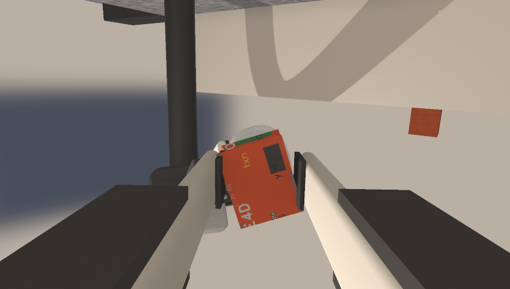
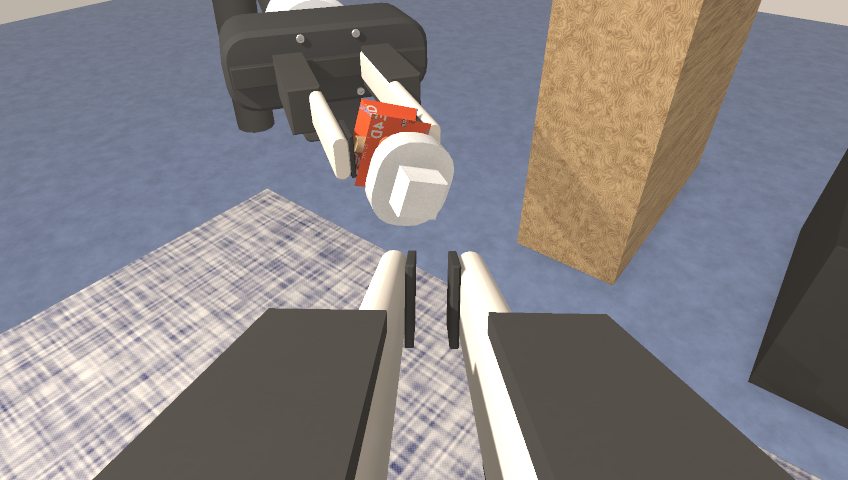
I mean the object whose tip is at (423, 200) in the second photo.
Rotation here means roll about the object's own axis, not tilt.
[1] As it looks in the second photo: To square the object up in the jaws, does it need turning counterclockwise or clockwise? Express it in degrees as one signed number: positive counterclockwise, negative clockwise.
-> 18

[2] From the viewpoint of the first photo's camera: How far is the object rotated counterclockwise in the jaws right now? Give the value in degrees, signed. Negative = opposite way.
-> 18

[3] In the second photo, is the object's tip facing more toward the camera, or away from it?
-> toward
